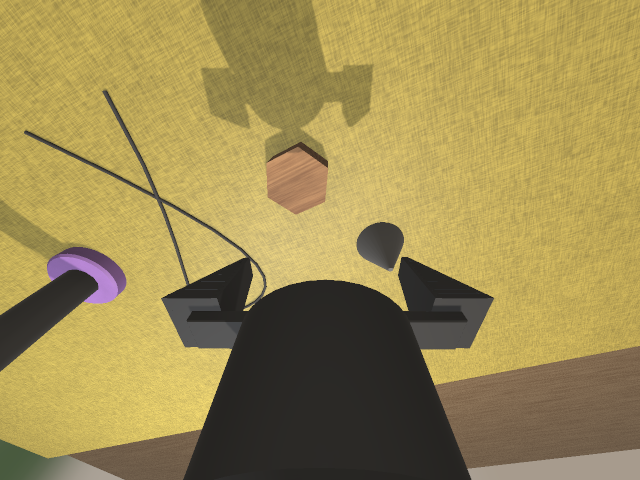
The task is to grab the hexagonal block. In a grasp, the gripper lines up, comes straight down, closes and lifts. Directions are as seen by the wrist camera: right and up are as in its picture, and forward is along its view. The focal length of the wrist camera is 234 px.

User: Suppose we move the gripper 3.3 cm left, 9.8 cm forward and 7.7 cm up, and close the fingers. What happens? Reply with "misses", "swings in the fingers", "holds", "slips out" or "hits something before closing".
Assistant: holds

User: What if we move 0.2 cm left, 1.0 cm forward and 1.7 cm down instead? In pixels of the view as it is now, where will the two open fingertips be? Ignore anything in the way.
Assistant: (253, 291) and (391, 291)

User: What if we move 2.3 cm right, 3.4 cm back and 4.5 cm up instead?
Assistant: (279, 181) and (473, 179)

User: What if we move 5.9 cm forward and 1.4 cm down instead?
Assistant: (270, 274) and (376, 274)

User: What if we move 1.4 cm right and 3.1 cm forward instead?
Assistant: (281, 262) and (403, 261)

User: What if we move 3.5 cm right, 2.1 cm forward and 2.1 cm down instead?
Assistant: (308, 292) and (438, 292)

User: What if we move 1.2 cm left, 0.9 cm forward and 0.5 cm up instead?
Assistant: (237, 257) and (376, 257)

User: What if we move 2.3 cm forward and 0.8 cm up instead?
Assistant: (260, 252) and (388, 251)
